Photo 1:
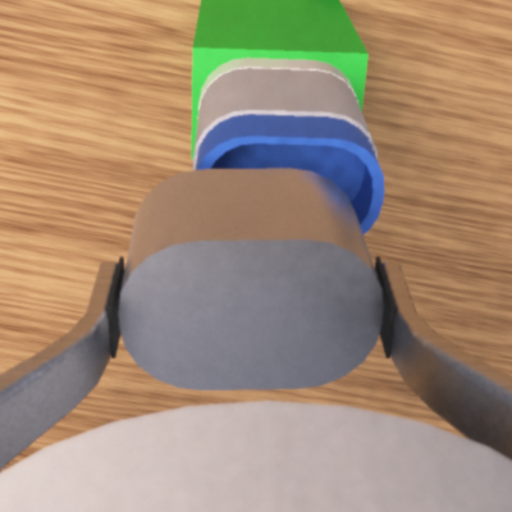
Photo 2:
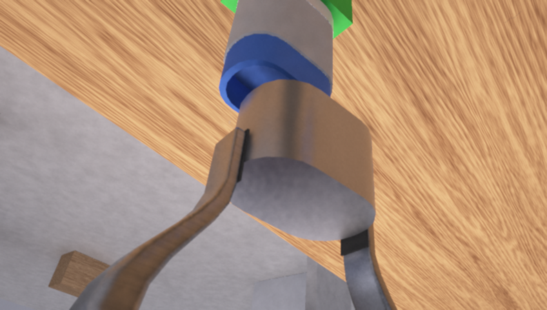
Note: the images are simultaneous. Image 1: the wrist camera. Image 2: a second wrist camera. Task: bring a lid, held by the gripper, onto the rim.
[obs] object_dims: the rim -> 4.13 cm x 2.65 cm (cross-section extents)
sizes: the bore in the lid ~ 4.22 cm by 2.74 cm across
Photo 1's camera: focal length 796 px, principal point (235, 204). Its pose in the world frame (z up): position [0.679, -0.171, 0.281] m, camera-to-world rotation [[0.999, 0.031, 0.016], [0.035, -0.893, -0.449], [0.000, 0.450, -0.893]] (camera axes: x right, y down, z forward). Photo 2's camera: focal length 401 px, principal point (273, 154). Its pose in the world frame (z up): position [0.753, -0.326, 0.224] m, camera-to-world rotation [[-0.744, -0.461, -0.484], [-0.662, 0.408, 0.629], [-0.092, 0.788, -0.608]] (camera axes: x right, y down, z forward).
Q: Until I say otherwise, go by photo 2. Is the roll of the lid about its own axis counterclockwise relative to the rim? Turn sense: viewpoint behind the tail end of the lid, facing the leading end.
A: Yes
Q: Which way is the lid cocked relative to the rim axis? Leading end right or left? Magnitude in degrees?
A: 1.0 degrees right
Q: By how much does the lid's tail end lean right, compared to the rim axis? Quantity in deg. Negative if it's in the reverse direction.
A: -1.0
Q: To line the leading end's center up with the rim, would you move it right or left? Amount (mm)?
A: 11.0 mm left
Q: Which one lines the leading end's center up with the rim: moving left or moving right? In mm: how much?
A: 11.0 mm left
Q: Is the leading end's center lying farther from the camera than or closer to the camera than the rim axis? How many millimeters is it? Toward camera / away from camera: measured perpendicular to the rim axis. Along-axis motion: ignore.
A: 1.4 mm farther
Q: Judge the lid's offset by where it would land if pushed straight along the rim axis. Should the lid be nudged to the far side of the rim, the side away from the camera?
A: No
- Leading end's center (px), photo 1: (245, 237)
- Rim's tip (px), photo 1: (288, 194)
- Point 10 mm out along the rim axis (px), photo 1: (291, 215)
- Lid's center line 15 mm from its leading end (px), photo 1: (248, 275)
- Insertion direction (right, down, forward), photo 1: [0.00, -0.45, 0.89]
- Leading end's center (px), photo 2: (305, 129)
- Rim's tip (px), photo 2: (275, 103)
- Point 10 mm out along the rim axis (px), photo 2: (273, 125)
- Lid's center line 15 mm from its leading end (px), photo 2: (303, 165)
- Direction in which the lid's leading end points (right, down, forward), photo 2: [0.11, -0.78, 0.62]
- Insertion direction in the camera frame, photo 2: [0.09, -0.79, 0.61]
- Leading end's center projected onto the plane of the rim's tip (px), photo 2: (307, 109)
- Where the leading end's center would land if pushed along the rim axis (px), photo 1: (244, 217)
